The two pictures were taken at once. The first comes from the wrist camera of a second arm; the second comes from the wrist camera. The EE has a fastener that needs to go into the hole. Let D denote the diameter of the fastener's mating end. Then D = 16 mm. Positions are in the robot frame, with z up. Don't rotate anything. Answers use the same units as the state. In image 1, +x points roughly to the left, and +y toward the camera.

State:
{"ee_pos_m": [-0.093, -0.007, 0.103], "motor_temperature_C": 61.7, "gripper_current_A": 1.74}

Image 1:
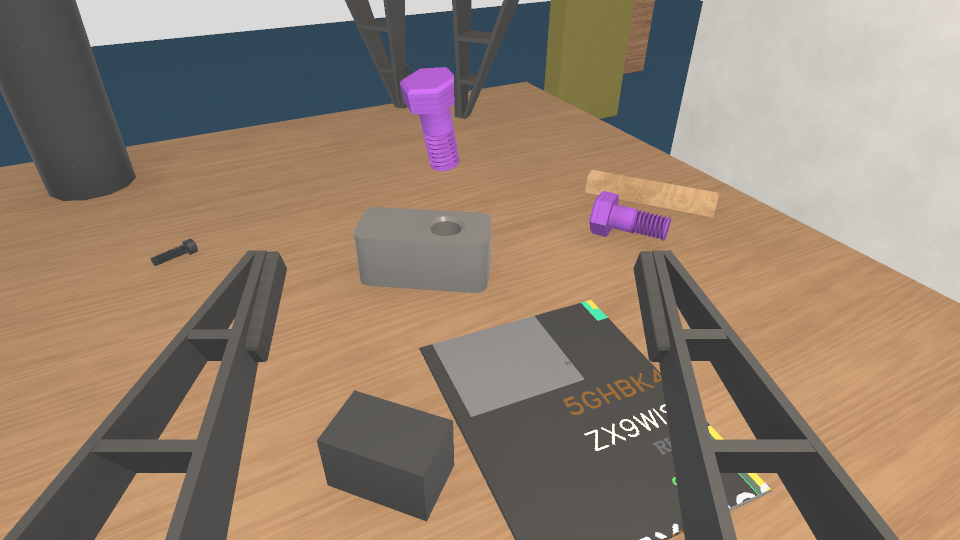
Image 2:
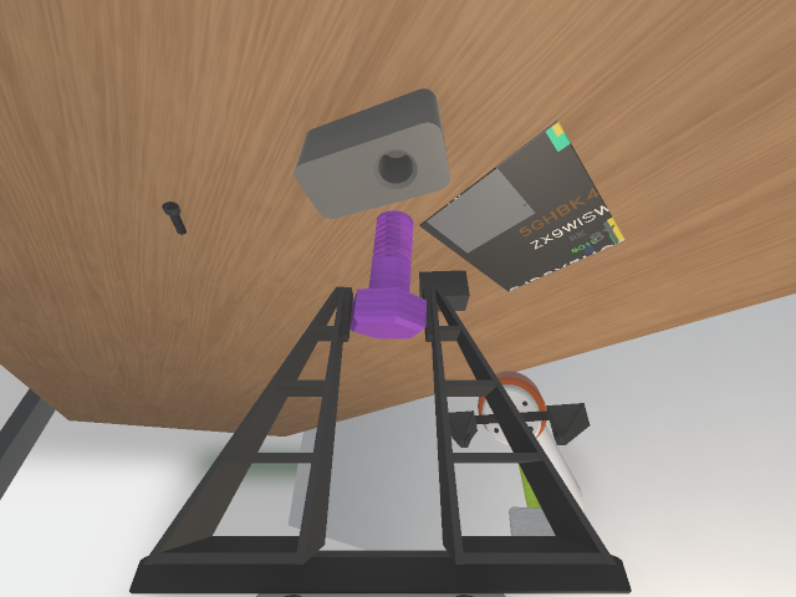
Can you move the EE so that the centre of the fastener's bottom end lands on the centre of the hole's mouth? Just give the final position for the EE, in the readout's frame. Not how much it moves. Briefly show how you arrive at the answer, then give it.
Now at [-0.093, -0.007, 0.103]
Move by [0.000, 0.001, -0.037]
x: -0.093 + 0.000 = -0.093
y: -0.007 + 0.001 = -0.006
z: 0.103 - 0.037 = 0.066
So: [-0.093, -0.006, 0.066]
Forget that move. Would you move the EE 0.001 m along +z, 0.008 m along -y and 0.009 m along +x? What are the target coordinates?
[-0.084, -0.015, 0.104]
